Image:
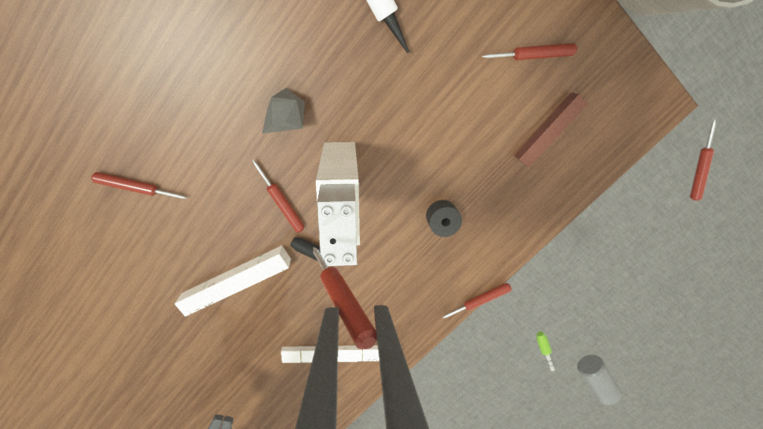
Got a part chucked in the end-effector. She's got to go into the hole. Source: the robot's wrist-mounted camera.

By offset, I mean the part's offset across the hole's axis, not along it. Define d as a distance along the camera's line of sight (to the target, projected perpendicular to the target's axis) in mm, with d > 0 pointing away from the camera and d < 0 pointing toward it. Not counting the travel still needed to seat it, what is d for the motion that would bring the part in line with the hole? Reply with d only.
2.0

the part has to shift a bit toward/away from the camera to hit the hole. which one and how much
away, 2.0 mm

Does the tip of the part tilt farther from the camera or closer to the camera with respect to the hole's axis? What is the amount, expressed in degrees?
Closer, 1°

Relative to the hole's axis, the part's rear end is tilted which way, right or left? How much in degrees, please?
Right, 20°
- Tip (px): [313, 247]
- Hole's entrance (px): [333, 241]
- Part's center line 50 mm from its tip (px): [344, 300]
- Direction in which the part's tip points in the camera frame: [-0.40, -0.41, 0.82]
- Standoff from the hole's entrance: 14.0 mm
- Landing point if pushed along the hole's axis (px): [315, 236]
